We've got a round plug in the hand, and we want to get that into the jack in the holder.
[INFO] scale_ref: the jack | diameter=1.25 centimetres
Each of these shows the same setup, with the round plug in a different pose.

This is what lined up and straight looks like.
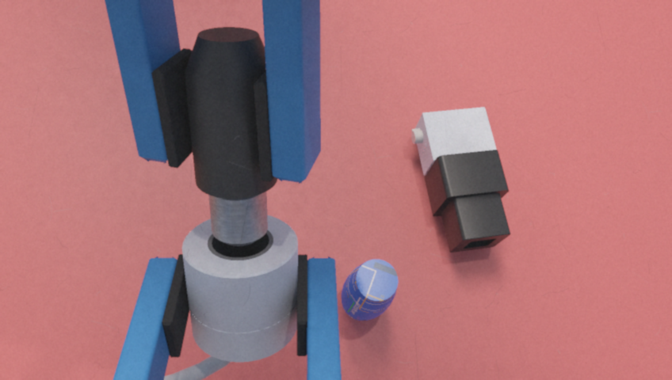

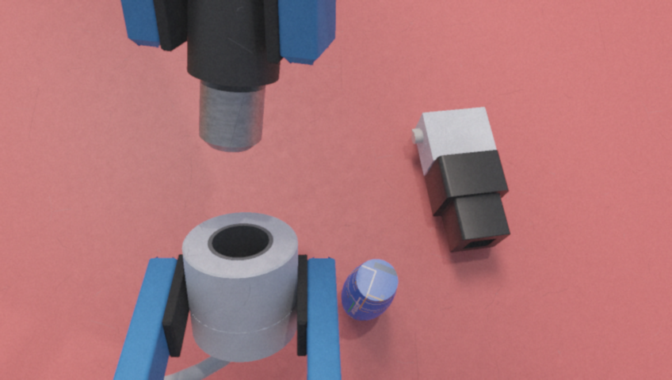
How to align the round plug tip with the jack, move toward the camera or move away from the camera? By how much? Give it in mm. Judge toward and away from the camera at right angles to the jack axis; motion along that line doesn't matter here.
Away, 2.2 mm
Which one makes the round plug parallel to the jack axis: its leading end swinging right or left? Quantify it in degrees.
Right, 6°
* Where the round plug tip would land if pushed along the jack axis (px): [236, 247]

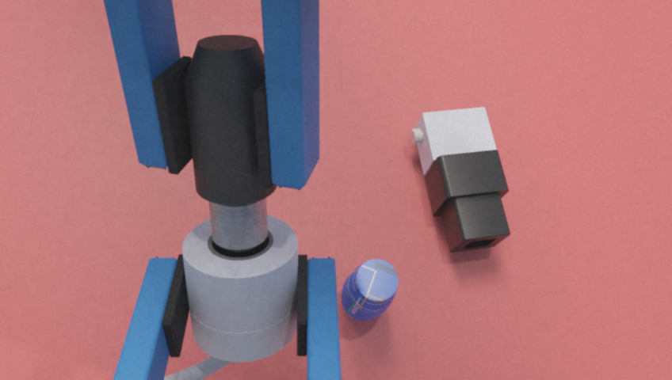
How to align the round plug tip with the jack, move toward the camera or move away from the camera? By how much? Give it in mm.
0.0 mm
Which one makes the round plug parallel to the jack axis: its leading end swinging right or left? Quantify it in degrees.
0°
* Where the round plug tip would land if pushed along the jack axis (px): [240, 241]

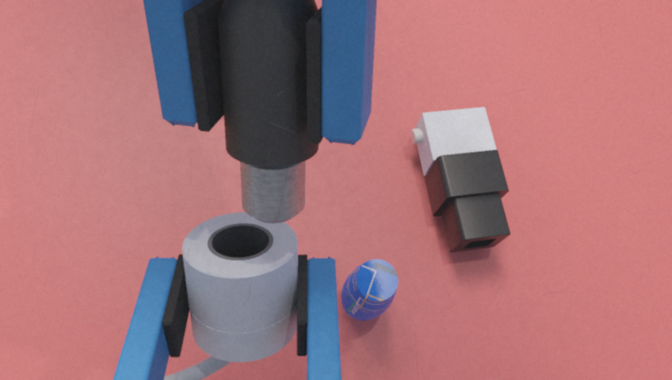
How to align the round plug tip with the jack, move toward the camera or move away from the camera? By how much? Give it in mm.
Away, 10.6 mm
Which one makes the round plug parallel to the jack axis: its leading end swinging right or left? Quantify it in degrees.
0°
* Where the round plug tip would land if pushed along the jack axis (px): [275, 268]

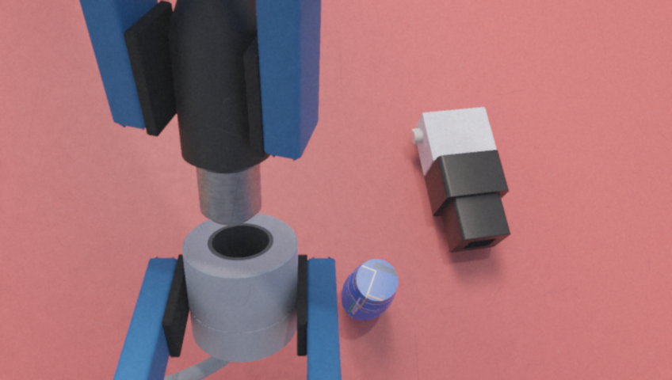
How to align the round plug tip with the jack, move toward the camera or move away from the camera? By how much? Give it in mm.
Away, 6.7 mm
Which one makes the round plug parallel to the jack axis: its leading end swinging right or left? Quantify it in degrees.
0°
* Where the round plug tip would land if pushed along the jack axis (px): [234, 259]

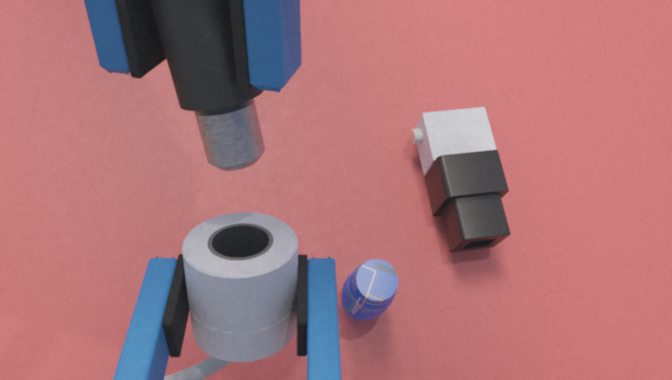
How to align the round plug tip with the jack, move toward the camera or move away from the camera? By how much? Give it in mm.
Toward, 2.2 mm
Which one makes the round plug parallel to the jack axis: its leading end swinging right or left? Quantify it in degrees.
Left, 10°
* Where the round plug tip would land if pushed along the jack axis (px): [242, 235]

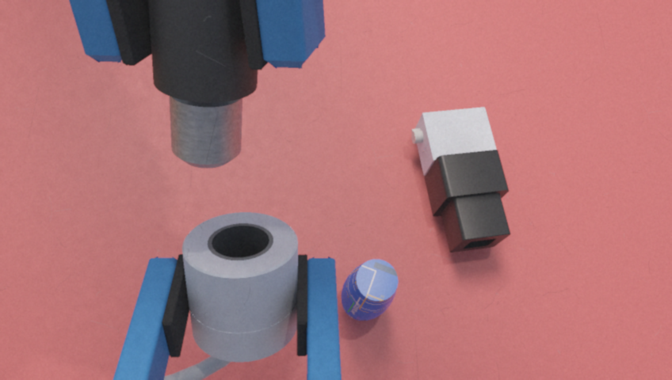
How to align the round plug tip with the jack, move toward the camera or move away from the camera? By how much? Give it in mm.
Away, 11.0 mm
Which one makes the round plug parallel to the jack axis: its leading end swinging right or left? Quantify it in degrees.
Right, 4°
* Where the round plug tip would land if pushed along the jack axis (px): [217, 274]

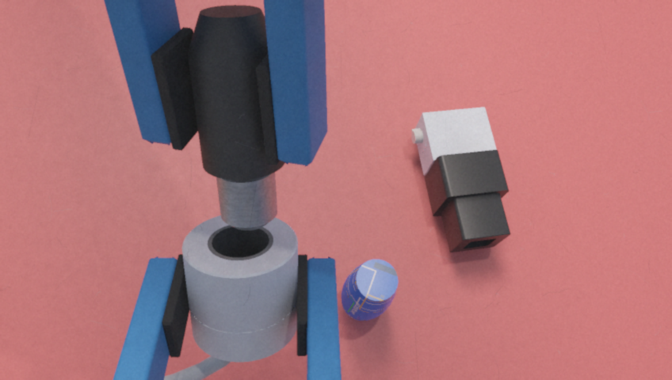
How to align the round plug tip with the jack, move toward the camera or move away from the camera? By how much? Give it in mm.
Away, 0.5 mm
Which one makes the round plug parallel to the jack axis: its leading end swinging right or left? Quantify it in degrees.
Left, 2°
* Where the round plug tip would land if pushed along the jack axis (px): [251, 241]
